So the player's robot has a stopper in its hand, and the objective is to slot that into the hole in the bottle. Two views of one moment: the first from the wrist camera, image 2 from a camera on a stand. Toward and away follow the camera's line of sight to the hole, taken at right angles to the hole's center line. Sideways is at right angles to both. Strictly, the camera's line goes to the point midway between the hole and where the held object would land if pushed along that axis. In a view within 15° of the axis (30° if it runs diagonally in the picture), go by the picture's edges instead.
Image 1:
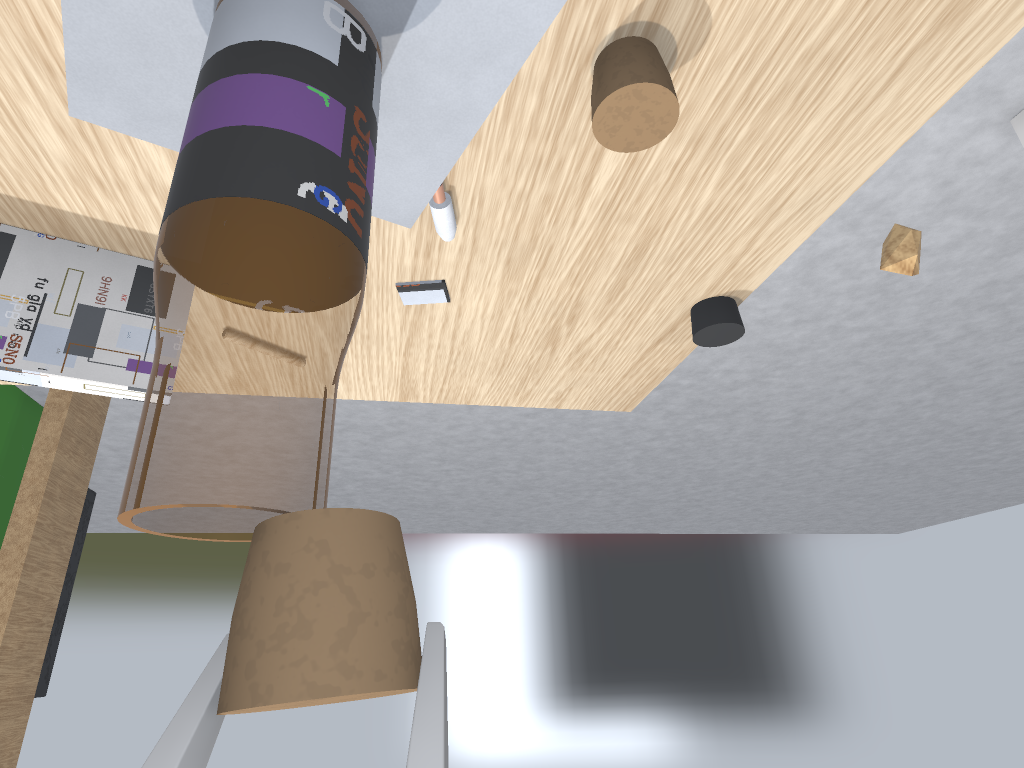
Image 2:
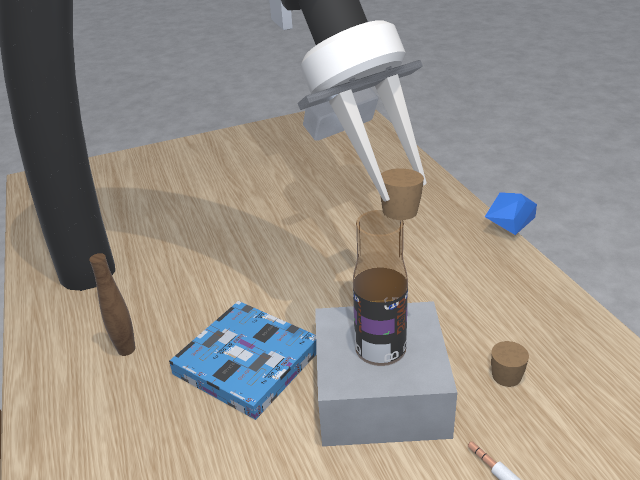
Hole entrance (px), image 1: (227, 525)
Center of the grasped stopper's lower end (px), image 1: (329, 529)
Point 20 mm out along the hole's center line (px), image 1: (210, 635)
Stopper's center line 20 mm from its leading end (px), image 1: (327, 638)
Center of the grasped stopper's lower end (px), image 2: (399, 211)
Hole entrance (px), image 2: (379, 222)
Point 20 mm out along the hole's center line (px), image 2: (379, 201)
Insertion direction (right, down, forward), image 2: [0.06, 0.81, 0.58]
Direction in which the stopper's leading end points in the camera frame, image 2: [0.02, 0.87, 0.50]
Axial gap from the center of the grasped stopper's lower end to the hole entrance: 1.5 mm
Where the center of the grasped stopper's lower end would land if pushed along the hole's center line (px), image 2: (399, 213)
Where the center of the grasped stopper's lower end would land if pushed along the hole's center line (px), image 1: (330, 521)
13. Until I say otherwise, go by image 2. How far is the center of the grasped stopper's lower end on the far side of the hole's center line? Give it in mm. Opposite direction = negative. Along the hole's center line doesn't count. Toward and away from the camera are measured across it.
+13.1
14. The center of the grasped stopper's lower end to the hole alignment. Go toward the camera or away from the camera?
Toward
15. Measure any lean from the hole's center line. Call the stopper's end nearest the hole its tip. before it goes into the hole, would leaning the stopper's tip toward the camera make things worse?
yes
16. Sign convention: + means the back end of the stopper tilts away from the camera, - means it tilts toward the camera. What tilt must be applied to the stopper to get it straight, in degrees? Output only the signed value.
-6
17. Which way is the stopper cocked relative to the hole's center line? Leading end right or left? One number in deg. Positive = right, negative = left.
-2
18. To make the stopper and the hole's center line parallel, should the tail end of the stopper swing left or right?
Left
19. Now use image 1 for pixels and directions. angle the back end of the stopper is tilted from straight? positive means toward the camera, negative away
+5°
